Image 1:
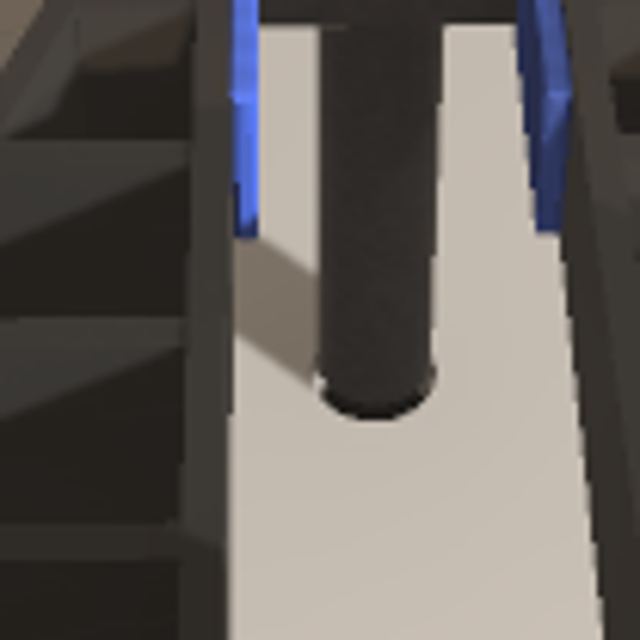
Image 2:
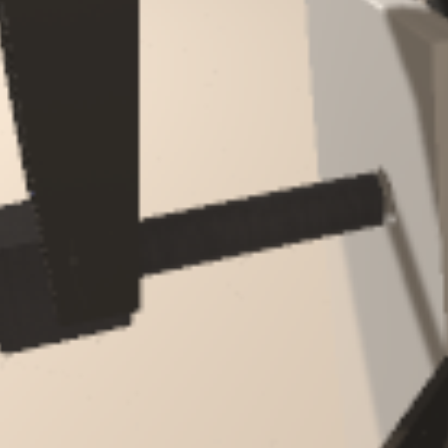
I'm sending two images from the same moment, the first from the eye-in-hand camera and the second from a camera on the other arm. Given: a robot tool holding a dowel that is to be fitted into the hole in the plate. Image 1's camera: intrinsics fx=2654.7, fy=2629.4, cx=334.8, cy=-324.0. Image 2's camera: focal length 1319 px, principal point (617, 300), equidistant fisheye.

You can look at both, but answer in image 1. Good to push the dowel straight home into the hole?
Yes. It's lined up and straight, so push it straight in.
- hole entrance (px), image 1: (373, 371)
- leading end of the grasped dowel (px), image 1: (373, 359)
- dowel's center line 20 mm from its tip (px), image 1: (378, 138)
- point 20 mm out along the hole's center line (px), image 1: (378, 153)
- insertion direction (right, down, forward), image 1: [-0.01, 0.81, 0.59]
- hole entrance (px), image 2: (385, 197)
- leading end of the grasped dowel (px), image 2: (376, 198)
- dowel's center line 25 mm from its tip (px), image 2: (194, 236)
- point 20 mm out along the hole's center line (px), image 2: (240, 226)
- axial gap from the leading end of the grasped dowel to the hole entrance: 1.2 mm
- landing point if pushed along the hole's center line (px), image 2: (385, 197)
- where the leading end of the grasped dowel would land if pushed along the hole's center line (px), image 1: (373, 371)
